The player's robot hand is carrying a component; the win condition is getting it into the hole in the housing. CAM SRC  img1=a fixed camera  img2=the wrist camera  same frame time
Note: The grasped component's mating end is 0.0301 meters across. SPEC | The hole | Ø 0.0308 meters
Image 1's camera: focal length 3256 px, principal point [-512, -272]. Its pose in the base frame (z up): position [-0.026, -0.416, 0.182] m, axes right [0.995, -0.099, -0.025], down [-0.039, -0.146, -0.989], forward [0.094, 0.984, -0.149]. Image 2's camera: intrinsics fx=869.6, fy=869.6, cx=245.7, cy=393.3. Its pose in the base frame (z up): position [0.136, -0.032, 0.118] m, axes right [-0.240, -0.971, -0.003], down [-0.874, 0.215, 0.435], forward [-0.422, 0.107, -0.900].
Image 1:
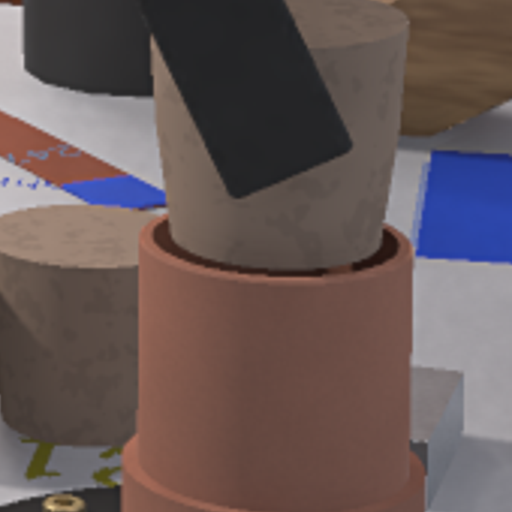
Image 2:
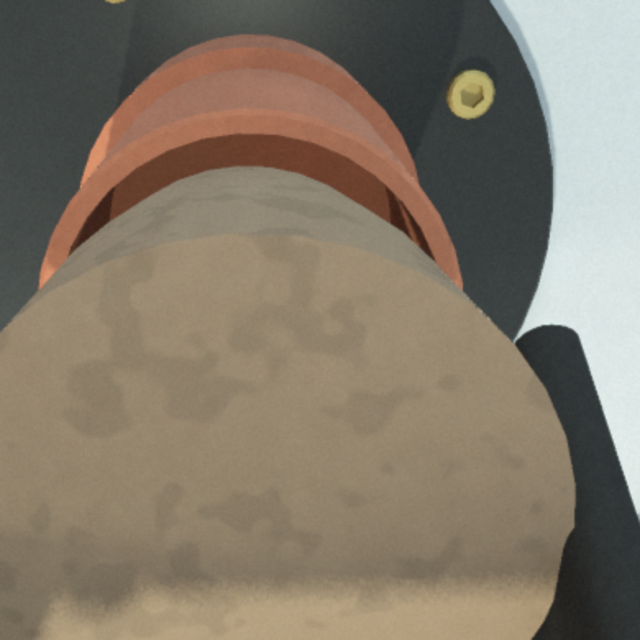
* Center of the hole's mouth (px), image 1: [274, 239]
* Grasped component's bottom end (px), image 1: [275, 236]
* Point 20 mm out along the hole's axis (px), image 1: [276, 87]
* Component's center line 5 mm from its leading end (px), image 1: [275, 199]
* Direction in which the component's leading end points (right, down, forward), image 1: [0.03, 0.99, 0.16]
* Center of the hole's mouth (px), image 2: [250, 331]
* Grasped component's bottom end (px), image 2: [247, 332]
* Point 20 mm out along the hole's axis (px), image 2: [250, 456]
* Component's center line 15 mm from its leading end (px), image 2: [248, 419]
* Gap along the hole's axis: 0.0002 m
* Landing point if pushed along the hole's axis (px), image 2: [247, 331]
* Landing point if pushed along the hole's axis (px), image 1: [275, 238]
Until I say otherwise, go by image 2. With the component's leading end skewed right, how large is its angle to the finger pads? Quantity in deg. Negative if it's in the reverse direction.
0
